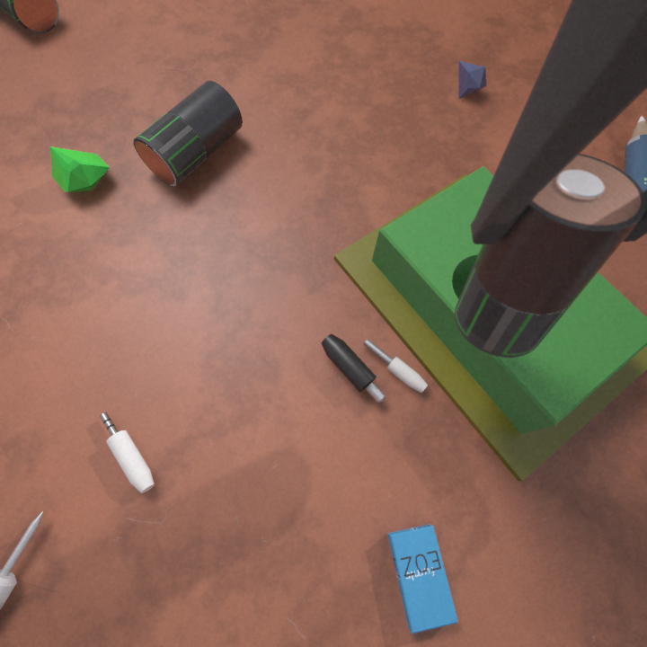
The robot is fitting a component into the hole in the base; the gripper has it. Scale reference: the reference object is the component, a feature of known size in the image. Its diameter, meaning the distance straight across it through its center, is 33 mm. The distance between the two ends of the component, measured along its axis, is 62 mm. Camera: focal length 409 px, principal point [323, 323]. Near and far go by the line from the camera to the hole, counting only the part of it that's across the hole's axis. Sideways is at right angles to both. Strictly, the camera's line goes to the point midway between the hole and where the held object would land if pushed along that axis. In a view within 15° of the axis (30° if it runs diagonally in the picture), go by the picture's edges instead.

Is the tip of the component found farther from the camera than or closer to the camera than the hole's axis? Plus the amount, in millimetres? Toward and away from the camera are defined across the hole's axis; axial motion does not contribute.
closer, 32 mm
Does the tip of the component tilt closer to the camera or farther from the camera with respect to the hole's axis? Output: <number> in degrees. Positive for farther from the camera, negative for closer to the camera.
-8.5
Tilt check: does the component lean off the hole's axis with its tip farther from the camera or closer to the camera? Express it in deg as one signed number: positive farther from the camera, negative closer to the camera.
-8.5
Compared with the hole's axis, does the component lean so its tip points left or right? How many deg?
right, 10.1°
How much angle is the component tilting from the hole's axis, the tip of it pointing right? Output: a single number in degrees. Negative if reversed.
10.1
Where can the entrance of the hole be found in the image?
[486, 284]
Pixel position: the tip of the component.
[497, 321]
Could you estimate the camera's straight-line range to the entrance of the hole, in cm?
21.5 cm
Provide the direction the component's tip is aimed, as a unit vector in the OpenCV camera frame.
[0.00, 0.57, 0.82]
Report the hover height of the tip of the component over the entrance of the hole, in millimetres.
31 mm
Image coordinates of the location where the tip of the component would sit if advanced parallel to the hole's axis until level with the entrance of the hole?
[469, 347]
